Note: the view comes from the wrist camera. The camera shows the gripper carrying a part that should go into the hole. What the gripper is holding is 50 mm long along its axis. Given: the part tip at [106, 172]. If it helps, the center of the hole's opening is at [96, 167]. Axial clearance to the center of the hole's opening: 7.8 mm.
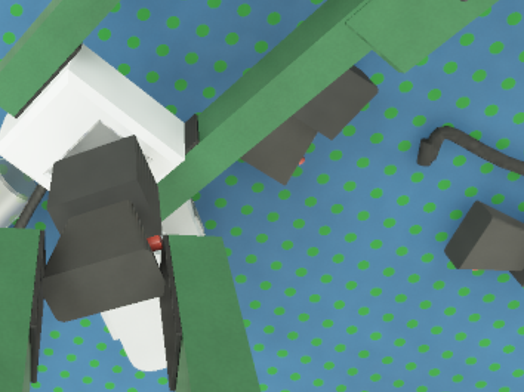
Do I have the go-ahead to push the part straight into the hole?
Not yet. Tilt the part's rear end 3° left and 5° away from the camera, pivoting on its tip. Twist it 27° counterclockwise, as seen from its rear end. Shift the part 3 mm left and 4 mm away from the camera. Then push it straight in.
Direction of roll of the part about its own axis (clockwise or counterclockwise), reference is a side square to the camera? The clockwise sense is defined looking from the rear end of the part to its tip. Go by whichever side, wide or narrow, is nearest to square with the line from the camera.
counterclockwise
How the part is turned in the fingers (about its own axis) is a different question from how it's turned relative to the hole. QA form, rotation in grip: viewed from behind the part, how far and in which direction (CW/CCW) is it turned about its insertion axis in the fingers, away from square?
24° CCW
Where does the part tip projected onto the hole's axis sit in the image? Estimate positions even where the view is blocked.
[94, 182]
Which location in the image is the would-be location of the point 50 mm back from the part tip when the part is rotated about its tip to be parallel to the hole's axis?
[87, 297]
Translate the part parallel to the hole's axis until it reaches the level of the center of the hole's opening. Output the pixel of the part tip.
[108, 157]
